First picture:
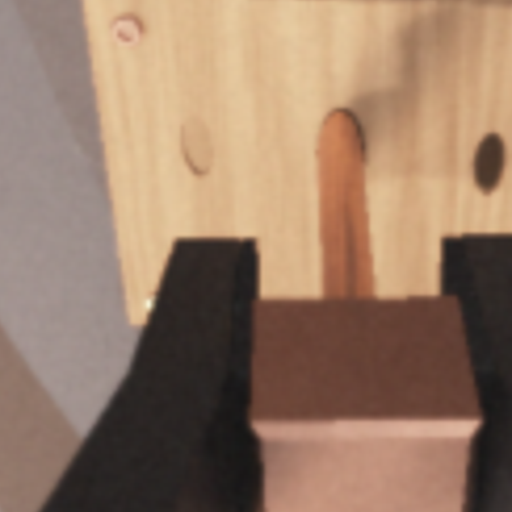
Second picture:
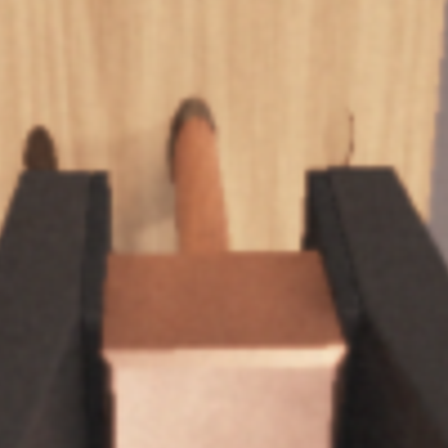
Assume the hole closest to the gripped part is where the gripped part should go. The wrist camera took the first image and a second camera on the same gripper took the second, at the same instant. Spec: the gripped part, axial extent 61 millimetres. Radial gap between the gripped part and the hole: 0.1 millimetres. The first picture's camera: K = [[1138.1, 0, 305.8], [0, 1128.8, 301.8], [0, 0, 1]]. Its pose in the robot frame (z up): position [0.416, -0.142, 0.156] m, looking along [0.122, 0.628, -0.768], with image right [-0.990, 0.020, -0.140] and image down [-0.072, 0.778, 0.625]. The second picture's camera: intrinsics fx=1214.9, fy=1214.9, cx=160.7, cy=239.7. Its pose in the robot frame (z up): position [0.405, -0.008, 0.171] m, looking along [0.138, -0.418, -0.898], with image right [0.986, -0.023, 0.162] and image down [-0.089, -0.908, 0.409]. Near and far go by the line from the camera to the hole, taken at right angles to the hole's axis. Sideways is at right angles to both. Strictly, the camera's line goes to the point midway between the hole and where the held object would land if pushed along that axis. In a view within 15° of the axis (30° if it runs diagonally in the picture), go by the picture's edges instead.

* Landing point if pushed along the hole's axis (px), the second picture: [192, 159]
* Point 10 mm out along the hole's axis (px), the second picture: [207, 178]

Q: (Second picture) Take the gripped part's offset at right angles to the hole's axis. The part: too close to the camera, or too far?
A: Too far

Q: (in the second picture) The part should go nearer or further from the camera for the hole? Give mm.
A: Nearer, 1.1 mm.
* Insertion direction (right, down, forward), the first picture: [0.14, -0.62, 0.77]
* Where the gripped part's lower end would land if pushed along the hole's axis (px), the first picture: [341, 146]
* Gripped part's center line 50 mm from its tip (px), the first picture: [357, 419]
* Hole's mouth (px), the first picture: [341, 155]
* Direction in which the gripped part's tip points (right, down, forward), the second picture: [-0.01, -0.44, 0.90]
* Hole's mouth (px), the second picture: [192, 150]

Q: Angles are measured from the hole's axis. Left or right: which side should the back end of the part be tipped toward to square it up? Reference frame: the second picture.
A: Right

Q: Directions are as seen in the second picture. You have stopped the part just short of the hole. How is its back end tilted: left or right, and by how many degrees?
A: Left, 9°
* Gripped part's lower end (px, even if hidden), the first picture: [339, 156]
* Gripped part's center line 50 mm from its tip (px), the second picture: [215, 381]
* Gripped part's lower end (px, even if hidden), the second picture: [195, 166]

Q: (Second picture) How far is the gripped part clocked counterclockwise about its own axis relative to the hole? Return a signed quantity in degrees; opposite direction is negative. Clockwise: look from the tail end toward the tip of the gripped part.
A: 0

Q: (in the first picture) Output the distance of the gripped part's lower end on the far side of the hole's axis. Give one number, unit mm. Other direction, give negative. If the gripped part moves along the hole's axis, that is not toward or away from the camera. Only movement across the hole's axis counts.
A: -1.2

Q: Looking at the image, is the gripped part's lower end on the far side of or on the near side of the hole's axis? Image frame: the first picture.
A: Near side
